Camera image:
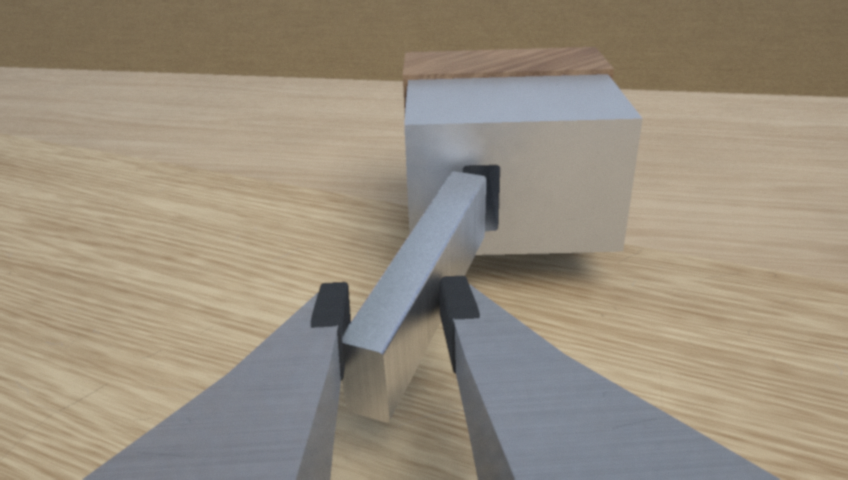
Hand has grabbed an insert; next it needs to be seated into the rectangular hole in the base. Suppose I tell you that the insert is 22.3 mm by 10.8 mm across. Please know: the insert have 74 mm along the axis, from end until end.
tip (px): (468, 205)
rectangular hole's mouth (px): (481, 199)
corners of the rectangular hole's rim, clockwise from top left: (462, 165), (500, 164), (498, 231), (462, 231)
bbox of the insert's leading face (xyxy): [450, 170, 486, 239]
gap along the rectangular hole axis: 4.0 mm

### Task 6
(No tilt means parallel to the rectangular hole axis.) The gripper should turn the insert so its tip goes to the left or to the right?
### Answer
So the tip goes to the left.

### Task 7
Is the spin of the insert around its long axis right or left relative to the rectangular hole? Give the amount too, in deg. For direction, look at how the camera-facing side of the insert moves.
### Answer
0.8 degrees right

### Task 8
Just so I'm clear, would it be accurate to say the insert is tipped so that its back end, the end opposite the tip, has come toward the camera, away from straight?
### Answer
No

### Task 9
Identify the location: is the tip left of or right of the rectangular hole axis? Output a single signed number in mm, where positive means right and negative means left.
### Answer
-4.1

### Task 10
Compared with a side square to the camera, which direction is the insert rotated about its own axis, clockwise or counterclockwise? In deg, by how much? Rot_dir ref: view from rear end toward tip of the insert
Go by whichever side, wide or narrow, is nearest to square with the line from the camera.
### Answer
24.7 degrees counterclockwise
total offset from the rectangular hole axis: 4.1 mm
